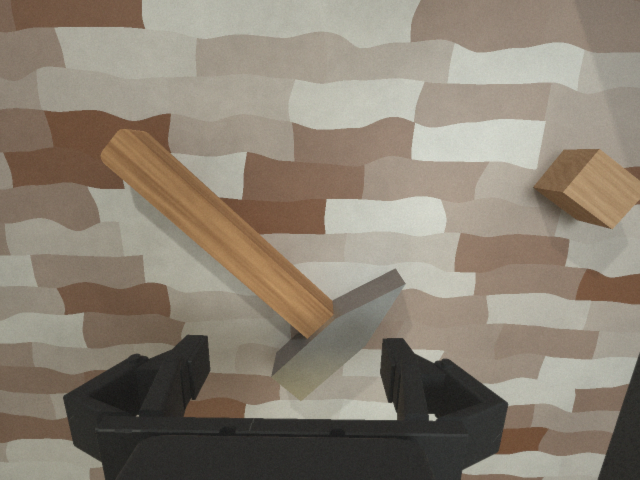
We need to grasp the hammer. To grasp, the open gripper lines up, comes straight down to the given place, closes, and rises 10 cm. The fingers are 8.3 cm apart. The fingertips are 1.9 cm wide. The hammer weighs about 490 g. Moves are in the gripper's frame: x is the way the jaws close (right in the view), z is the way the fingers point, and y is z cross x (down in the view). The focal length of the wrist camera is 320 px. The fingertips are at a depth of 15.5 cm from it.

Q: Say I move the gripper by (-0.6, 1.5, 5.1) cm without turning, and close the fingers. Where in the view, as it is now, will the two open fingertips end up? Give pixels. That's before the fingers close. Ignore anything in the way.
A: (228, 325) and (355, 327)

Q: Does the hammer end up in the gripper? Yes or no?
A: No

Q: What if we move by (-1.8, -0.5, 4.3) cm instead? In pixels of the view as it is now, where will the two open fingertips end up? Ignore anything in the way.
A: (202, 303) and (339, 306)
